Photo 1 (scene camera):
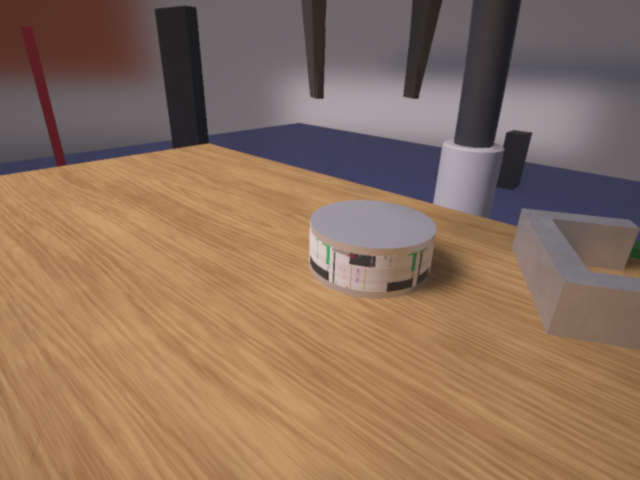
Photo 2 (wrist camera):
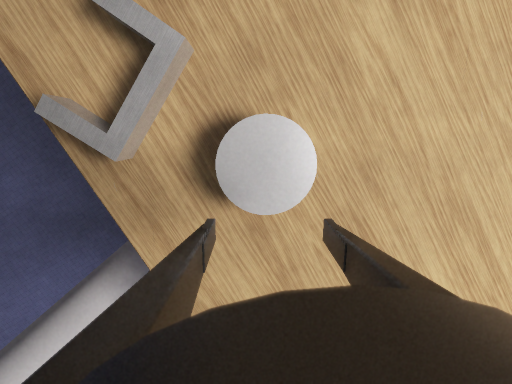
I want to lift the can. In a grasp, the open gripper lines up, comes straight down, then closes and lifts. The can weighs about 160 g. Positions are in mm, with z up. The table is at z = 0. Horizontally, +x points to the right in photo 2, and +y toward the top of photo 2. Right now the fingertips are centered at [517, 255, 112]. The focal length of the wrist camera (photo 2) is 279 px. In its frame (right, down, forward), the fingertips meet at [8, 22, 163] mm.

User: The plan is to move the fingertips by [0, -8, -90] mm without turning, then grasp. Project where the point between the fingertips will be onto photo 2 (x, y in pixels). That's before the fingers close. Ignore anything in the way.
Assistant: [263, 204]

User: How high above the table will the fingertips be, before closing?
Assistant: 22 mm

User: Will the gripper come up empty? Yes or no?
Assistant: Yes
